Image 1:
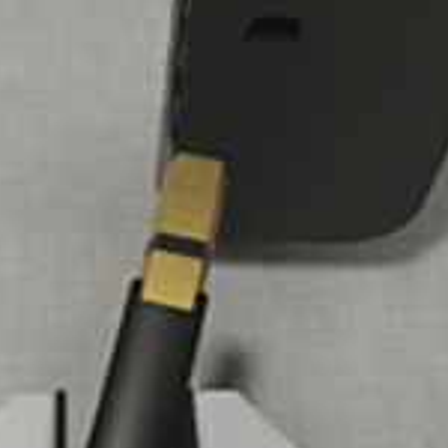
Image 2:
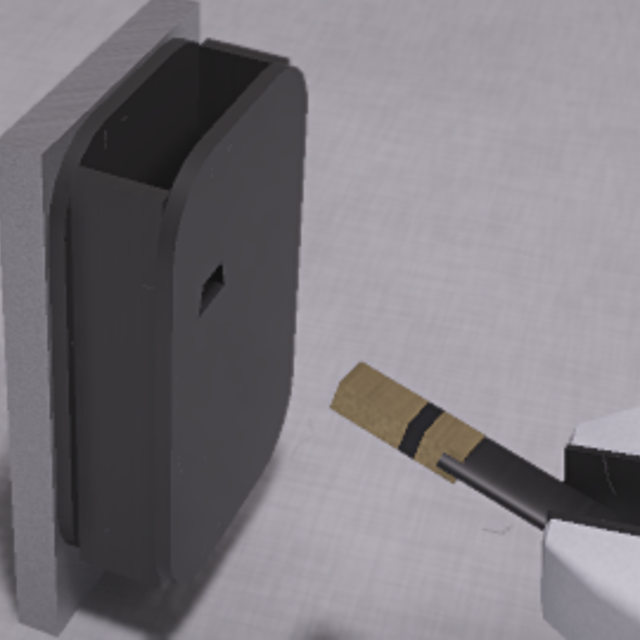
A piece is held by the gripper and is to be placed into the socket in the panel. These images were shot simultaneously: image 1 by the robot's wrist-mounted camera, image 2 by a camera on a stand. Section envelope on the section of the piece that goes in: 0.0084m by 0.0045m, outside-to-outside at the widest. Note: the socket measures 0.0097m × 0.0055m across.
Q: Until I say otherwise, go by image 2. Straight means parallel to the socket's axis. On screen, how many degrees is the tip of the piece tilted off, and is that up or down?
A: 13°, up

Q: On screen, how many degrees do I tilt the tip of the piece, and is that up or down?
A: 13°, down

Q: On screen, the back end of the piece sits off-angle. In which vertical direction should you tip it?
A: Up

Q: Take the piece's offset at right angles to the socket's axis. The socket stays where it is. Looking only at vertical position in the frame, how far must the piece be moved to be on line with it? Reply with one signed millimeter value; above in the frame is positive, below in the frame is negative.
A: +7.6 mm

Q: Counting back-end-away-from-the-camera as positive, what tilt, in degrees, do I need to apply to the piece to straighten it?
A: 2 degrees

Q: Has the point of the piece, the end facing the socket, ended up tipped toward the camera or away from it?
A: Away from it

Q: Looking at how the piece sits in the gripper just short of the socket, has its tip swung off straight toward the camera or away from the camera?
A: Its tip has swung 2° away from the camera.

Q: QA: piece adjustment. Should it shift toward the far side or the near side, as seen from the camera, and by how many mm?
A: Far side, 9.4 mm

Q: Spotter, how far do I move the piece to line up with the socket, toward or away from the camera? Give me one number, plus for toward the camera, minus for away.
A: -9.4 mm
